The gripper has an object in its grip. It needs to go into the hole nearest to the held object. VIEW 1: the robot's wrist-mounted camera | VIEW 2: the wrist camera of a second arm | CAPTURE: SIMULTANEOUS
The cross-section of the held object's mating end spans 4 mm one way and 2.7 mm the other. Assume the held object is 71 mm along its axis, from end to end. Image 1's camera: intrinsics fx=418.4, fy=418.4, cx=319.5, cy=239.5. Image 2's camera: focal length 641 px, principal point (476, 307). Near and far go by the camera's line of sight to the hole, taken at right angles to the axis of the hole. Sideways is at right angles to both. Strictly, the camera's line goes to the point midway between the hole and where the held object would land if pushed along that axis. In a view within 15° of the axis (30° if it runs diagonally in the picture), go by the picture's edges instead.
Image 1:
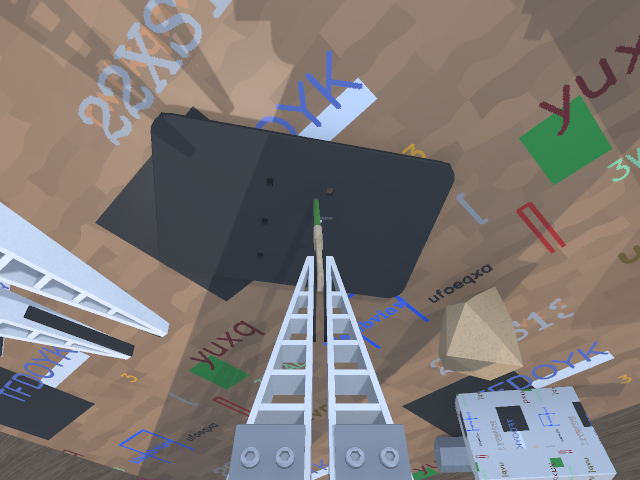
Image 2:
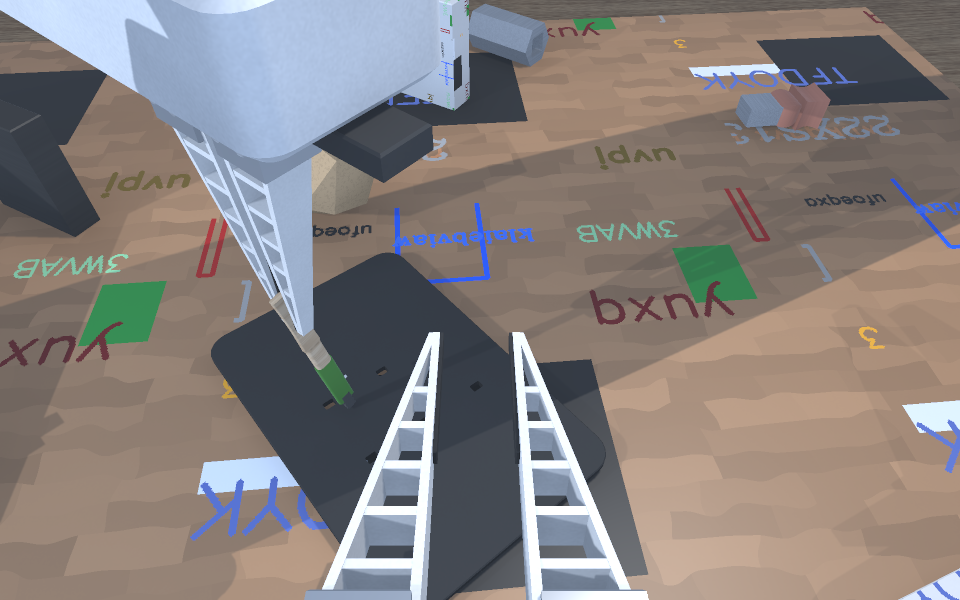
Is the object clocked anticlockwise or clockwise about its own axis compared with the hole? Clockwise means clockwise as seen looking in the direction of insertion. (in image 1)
Anticlockwise
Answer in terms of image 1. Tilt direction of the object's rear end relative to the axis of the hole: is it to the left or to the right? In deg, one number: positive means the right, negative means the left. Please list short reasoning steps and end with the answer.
Tip at (315, 201)
50 mm back along its center line: (318, 253)
If it were straight, that would be at (314, 270)
The difference has a component of 4.4 px to the right
At about 2.48 px/mm, that's 4.4 / 2.48 = 1.8 mm
Its rear end leans asin(1.8 / 50) = 2° that way, so its tip points to the left
Answer: 2
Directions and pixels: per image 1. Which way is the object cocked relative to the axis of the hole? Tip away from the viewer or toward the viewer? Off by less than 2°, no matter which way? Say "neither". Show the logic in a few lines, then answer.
Tip at (315, 201)
50 mm back along its center line: (318, 253)
If it were straight, that would be at (314, 270)
The difference has a component of 15.9 px toward the viewer
At about 1.83 px/mm, that's 15.9 / 1.83 = 8.7 mm
Its rear end leans asin(8.7 / 50) = 10° that way, so its tip points away from the viewer
Answer: Away
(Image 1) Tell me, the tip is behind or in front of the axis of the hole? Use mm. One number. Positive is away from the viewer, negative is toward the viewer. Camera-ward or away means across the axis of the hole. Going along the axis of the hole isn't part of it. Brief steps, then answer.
Image 1: tip at (315, 201), hole at (329, 191)
Image 2: tip at (350, 403), hole at (329, 404)
Let g be the gap along the axis, d the offset away from image 1's camera, and s the offset to the right in image 1
s ≈ -7.0 mm
In image 1 it looks 4.4 mm out along the axis: 0.55 g + 0.84 d + 0.03 s = 4.4
In image 2 it looks 7.4 mm across the axis (right is positive): 0.88 d - 0.48 s = 7.4
Solving: g = 1.4 mm, d = 4.6 mm
Answer: 4.6
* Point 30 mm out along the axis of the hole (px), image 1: (331, 229)
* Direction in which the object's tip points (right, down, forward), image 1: [-0.03, -0.49, 0.87]
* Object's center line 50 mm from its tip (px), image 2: (304, 333)
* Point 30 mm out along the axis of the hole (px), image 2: (314, 356)
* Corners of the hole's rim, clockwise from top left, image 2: (322, 404), (332, 398), (336, 403), (326, 410)
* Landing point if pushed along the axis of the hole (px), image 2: (350, 405)
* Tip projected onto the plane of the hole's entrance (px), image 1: (315, 199)
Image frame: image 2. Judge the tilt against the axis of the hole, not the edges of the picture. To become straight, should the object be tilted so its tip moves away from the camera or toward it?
It should be tilted so its tip moves toward the camera.
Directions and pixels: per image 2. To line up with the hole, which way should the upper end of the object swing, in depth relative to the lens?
Away from the lens
